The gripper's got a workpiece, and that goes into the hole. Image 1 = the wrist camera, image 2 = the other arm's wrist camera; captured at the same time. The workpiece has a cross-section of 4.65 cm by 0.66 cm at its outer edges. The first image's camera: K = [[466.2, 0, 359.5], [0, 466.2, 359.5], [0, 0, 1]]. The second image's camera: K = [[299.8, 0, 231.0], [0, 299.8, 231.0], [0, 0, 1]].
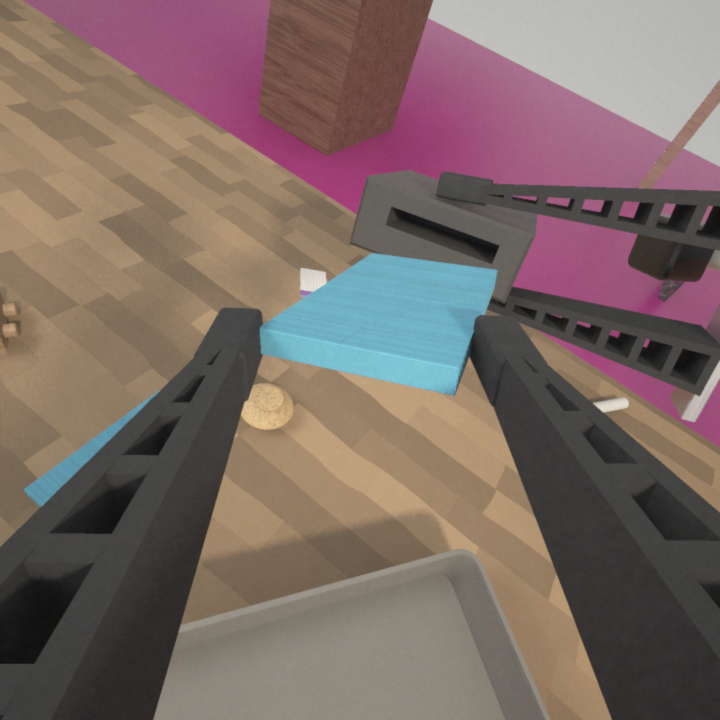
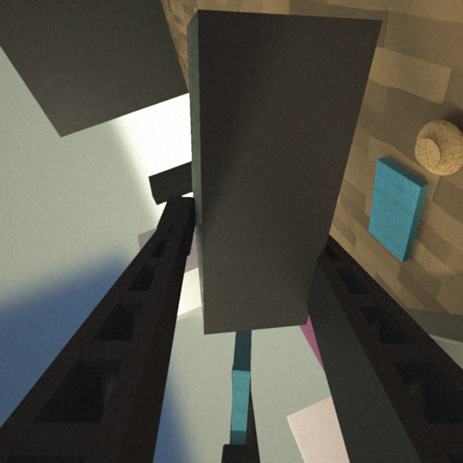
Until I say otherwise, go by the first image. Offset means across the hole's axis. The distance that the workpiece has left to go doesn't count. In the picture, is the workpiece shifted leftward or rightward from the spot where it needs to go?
It's shifted rightward.
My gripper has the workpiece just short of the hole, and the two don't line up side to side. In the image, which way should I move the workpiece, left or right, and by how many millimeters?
Left, 2.7 mm
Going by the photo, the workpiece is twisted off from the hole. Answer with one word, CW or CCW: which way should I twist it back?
CW
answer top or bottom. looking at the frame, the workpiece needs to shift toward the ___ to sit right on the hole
top
